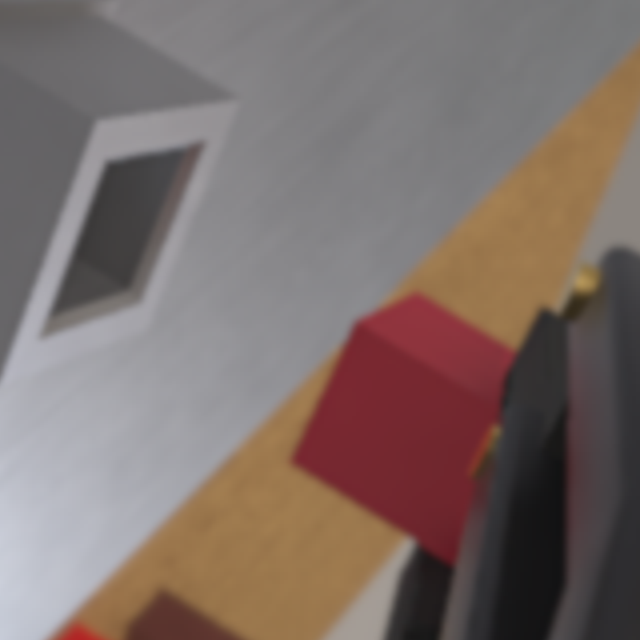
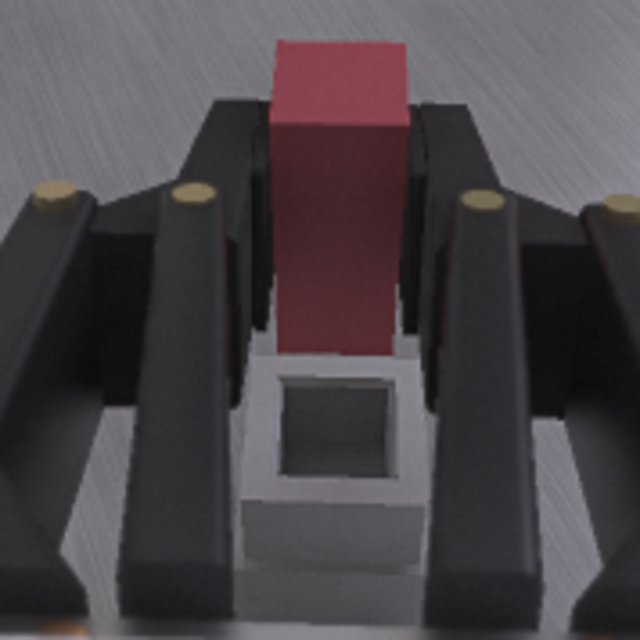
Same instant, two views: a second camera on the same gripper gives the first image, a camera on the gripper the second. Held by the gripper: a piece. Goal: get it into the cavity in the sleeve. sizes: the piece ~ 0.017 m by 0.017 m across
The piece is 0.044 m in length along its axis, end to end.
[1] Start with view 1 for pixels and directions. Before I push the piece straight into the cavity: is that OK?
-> Yes. It's lined up and straight, so slide it straight in.
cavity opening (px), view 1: [124, 237]
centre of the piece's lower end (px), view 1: [353, 374]
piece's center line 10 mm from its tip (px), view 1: [434, 423]
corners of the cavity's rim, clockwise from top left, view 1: [108, 168], [197, 150], [139, 296], [48, 328]
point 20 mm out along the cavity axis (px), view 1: [282, 334]
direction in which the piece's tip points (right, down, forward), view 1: [-0.85, -0.52, 0.09]
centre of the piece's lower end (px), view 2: [335, 311]
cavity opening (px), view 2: [334, 426]
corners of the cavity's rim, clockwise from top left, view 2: [282, 381], [389, 384], [390, 474], [277, 470]
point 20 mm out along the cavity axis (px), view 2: [336, 349]
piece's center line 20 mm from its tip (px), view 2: [337, 217]
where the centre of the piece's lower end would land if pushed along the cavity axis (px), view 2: [333, 424]
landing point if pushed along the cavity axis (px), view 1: [127, 234]

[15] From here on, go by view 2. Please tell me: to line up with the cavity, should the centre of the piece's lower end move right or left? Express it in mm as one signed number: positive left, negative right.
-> -0.3

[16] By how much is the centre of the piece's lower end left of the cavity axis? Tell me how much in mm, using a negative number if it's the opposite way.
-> +0.3
